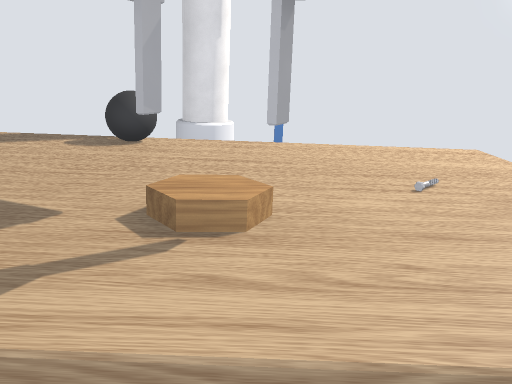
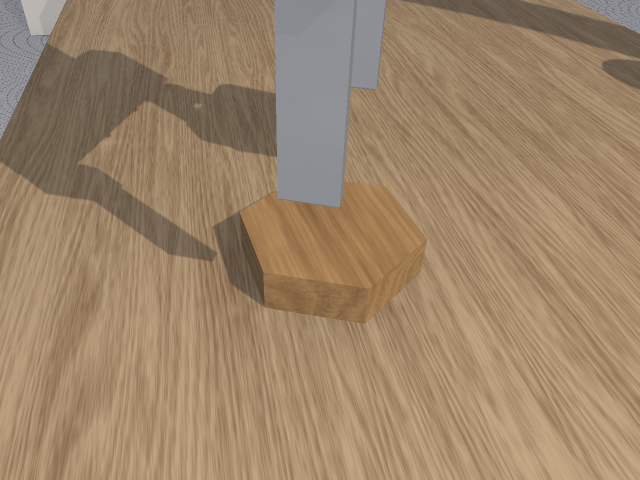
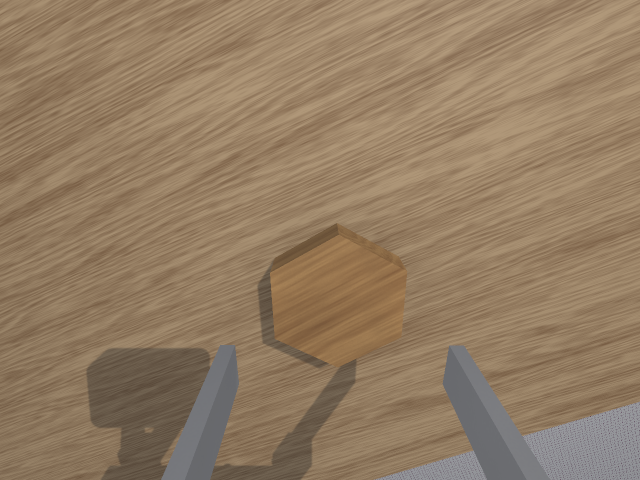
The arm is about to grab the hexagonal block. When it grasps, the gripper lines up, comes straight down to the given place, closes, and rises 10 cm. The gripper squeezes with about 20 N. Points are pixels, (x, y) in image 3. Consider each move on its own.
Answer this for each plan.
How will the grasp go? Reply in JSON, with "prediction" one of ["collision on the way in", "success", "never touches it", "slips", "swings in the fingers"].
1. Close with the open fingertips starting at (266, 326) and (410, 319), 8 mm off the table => {"prediction": "success"}
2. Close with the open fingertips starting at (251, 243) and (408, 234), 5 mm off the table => {"prediction": "slips"}
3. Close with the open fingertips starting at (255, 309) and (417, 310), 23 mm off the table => {"prediction": "never touches it"}
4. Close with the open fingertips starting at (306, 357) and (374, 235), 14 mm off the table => {"prediction": "success"}
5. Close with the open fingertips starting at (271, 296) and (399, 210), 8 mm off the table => {"prediction": "collision on the way in"}
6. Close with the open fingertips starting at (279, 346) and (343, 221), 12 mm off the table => {"prediction": "success"}
